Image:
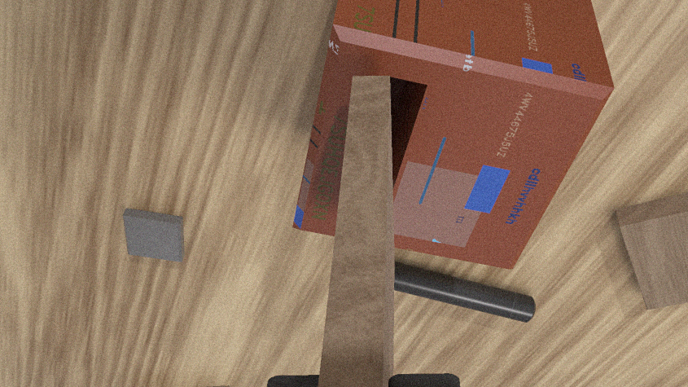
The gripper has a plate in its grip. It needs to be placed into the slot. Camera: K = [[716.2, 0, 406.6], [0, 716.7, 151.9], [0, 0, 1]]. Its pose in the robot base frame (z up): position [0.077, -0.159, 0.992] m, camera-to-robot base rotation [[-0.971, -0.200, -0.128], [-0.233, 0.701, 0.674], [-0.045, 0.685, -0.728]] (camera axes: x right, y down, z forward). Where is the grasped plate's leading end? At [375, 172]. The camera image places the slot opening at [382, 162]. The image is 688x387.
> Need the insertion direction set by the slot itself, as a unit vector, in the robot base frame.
[0.00, 0.00, -1.00]
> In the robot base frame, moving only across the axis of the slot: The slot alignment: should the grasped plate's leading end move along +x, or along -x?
-x
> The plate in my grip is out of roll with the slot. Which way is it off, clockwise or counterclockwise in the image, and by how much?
Counterclockwise, by 14°.
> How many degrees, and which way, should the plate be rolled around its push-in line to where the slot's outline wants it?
14° clockwise.
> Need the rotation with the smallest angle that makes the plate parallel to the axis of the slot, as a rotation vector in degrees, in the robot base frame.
[-9, 1, 0]
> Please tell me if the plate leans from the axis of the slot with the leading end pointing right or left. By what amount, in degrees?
Left, 2°
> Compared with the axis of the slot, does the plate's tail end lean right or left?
Right
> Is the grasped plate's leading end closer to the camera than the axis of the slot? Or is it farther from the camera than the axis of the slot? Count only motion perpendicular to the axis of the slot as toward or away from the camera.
Closer
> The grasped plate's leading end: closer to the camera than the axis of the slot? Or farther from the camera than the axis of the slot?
Closer
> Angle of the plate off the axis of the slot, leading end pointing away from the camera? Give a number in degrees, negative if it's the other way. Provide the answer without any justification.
8
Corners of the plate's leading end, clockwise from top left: [352, 75], [390, 75], [394, 253], [363, 254]
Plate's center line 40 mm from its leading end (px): [366, 359]
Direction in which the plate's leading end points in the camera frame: [-0.01, -0.57, 0.82]
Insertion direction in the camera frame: [0.05, -0.68, 0.73]
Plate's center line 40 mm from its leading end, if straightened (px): [352, 384]
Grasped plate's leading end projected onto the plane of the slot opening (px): [378, 143]
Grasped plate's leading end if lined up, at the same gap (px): [379, 190]
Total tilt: 9°
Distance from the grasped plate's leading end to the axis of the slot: 0.46 cm
